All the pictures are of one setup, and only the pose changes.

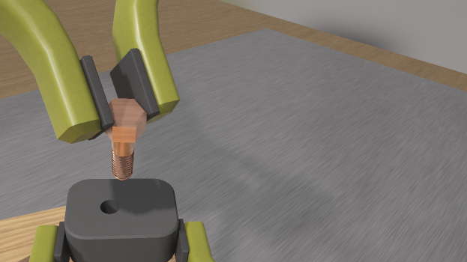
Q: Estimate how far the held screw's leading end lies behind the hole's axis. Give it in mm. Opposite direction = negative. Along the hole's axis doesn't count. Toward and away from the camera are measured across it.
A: -8

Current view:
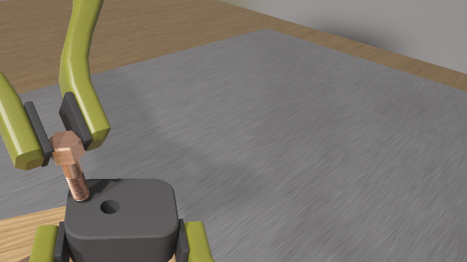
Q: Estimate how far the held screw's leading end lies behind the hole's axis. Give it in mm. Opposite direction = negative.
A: 5

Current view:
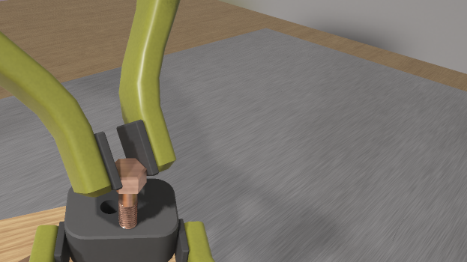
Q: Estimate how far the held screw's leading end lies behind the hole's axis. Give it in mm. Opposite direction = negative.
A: -8

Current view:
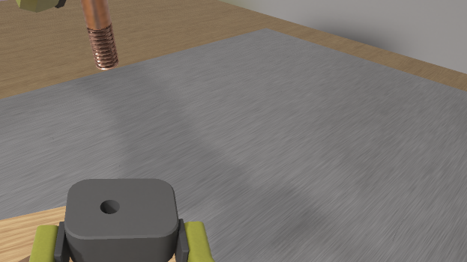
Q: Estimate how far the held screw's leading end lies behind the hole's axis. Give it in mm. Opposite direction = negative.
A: 1

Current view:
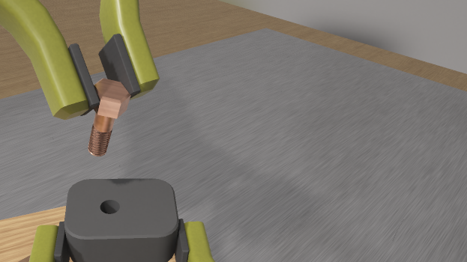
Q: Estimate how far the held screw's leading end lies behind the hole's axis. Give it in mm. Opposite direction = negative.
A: 7
